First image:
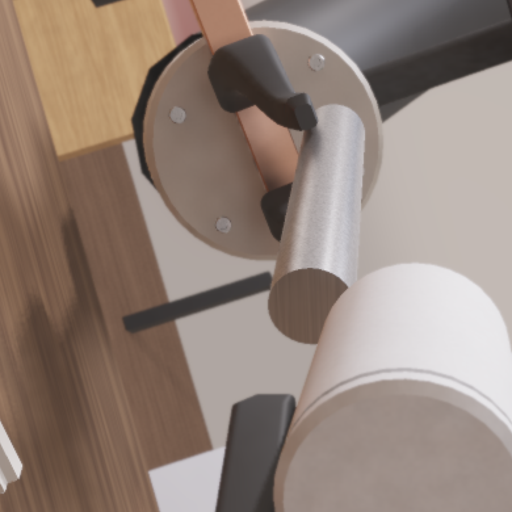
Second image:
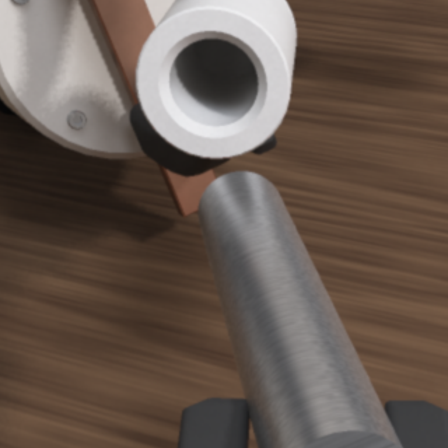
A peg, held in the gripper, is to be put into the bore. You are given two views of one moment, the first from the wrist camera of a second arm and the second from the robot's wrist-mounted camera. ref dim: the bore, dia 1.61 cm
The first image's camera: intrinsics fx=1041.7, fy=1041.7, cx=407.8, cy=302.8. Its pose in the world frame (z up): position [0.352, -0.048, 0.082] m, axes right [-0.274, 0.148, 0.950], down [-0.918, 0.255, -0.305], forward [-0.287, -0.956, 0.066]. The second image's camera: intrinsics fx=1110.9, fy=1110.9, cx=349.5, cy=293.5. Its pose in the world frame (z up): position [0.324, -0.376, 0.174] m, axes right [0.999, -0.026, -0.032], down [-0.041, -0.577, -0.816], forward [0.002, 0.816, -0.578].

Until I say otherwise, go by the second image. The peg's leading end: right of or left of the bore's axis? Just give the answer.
Right

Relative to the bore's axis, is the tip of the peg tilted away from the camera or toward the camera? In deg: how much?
Away, 4 degrees

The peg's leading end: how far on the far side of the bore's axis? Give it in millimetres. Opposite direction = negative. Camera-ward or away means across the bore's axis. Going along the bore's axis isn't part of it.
14.1

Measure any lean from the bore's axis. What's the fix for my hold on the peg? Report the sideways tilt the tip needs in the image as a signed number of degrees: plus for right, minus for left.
10°

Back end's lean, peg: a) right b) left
a

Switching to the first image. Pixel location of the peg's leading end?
(311, 306)

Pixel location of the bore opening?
(414, 354)

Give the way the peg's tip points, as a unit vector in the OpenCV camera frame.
[0.02, 0.48, -0.88]

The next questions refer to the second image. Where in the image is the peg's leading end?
(240, 212)

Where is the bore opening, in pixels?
(213, 85)

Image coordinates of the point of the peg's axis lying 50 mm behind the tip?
(288, 341)

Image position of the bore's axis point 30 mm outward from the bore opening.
(194, 132)

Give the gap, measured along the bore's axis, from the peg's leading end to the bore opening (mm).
20.6 mm

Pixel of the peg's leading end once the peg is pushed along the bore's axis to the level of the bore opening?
(248, 173)

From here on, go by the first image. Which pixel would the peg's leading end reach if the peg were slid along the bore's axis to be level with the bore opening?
(294, 350)

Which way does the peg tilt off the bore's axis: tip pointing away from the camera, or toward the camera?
Away
